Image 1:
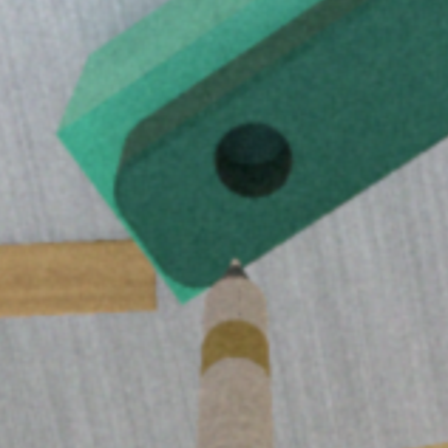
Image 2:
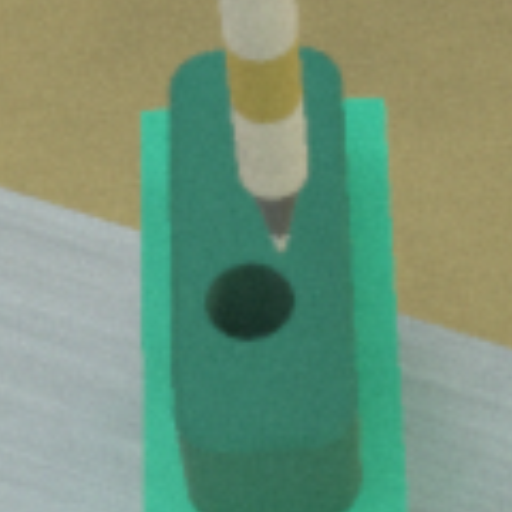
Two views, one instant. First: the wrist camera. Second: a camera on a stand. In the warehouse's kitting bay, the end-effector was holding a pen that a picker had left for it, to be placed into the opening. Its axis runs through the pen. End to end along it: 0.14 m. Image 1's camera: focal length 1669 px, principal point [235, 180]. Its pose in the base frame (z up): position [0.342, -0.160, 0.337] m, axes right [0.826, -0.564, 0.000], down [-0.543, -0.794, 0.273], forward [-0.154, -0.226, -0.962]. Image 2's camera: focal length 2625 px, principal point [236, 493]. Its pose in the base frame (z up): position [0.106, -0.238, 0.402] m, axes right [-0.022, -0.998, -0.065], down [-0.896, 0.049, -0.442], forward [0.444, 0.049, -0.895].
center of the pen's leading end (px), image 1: [235, 262]
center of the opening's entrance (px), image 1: [253, 160]
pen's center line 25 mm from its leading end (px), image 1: [235, 319]
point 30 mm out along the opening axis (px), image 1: [255, 212]
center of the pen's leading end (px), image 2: [280, 248]
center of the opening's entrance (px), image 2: [249, 301]
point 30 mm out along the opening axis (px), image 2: [236, 191]
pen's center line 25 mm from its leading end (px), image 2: [271, 146]
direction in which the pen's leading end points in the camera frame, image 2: [0.07, 0.44, 0.89]
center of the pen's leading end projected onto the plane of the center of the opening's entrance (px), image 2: [290, 344]
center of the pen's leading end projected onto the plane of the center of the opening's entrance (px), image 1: [235, 211]
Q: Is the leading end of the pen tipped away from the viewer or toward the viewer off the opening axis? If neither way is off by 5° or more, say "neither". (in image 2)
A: neither
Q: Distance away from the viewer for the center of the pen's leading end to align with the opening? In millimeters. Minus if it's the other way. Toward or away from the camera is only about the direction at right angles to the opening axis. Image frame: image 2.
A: +8.0
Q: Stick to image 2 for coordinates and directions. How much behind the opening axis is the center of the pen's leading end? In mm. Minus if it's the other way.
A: -8.0
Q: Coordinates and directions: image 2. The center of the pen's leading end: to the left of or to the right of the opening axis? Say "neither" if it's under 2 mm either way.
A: right
